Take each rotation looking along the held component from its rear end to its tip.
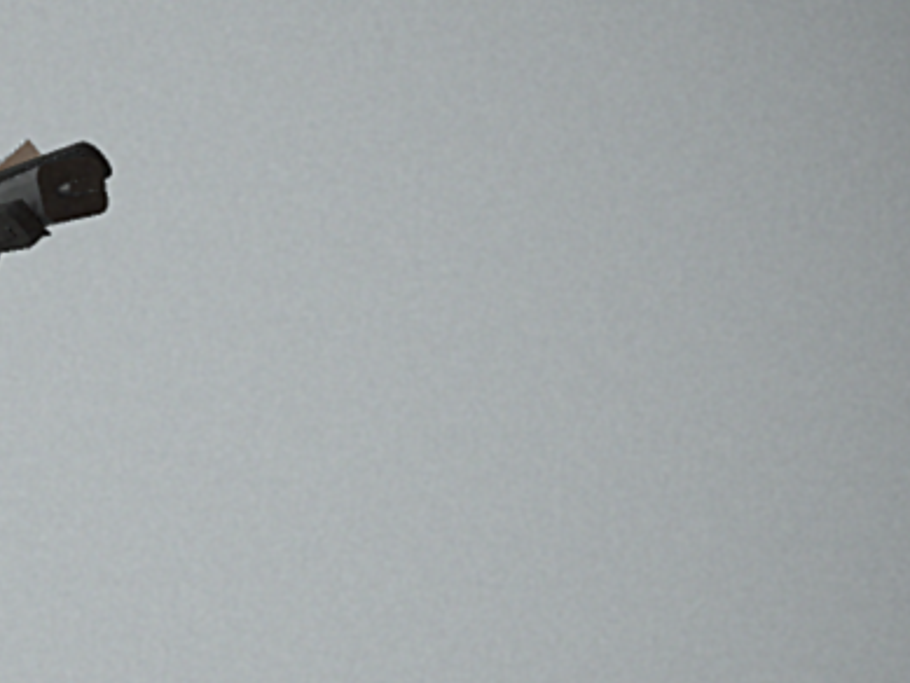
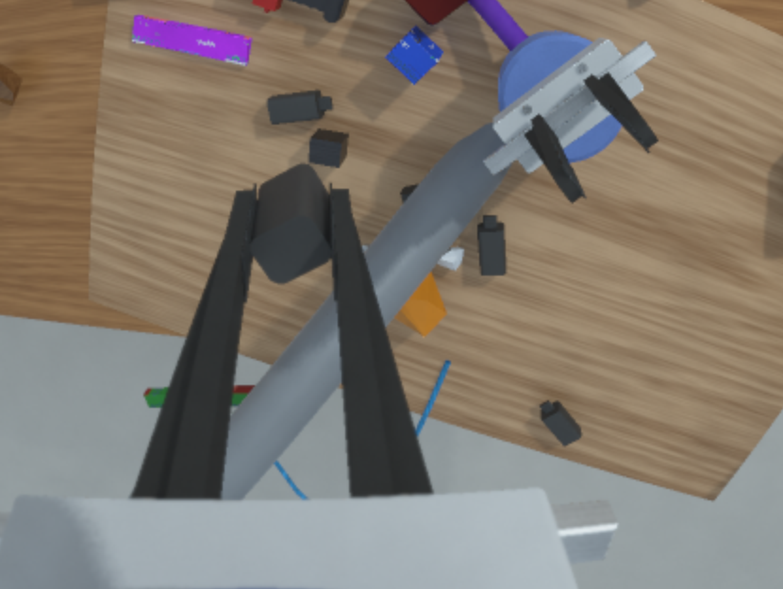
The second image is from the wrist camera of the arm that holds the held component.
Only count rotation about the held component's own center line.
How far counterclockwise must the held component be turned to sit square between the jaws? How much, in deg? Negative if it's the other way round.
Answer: -28.9
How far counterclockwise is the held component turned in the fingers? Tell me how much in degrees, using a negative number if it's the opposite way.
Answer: 28.9
